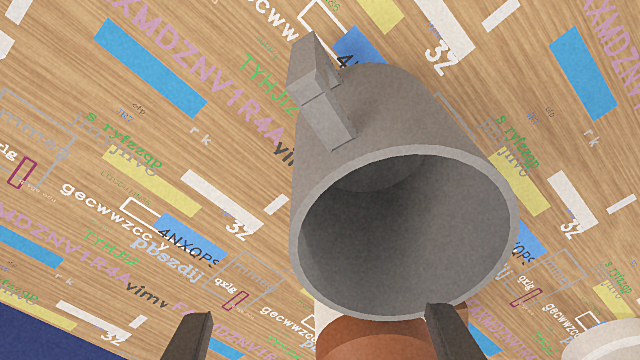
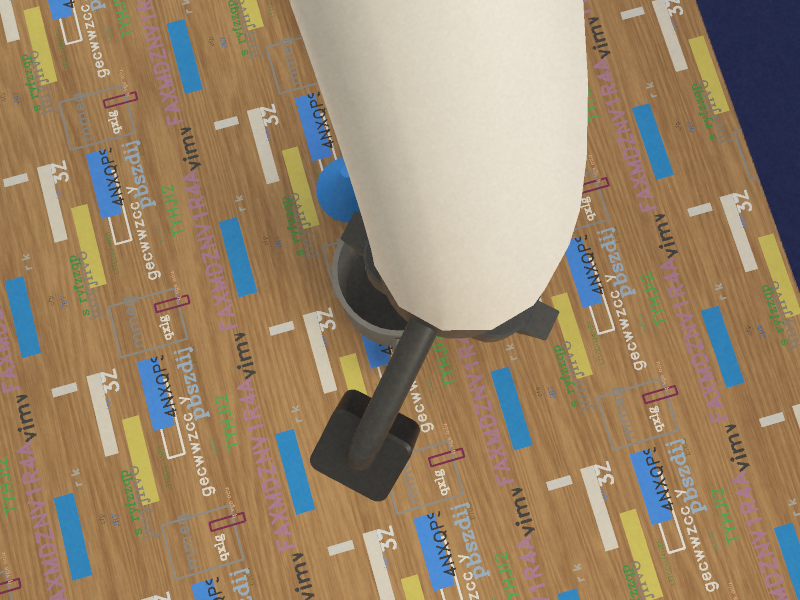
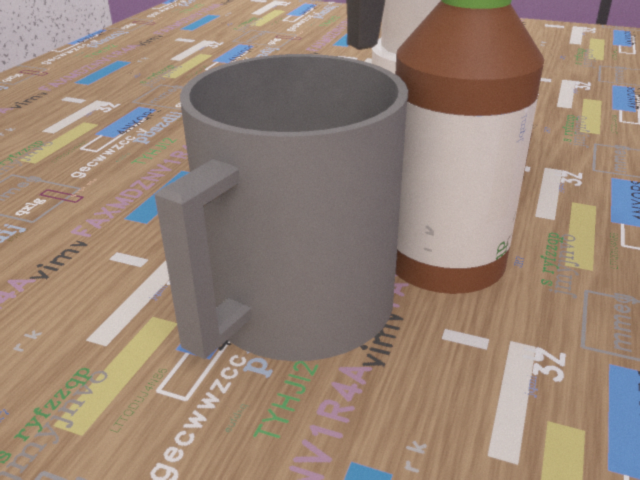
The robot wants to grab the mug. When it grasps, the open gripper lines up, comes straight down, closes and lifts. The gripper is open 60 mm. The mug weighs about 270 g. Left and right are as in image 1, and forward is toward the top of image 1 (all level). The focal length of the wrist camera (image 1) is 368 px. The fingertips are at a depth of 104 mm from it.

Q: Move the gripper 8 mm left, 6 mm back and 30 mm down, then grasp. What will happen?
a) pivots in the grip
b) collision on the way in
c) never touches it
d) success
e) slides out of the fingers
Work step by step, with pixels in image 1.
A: Open fingertips: [209, 257] and [377, 251]
Their height above the table: 106 mm
Way in: clear.
Between the pads: nothing. They close 5 mm short of it.
Answer: c

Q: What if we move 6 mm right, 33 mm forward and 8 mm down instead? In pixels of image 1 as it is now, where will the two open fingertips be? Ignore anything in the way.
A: [223, 206] and [459, 198]

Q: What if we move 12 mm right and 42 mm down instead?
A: [267, 223] and [425, 217]
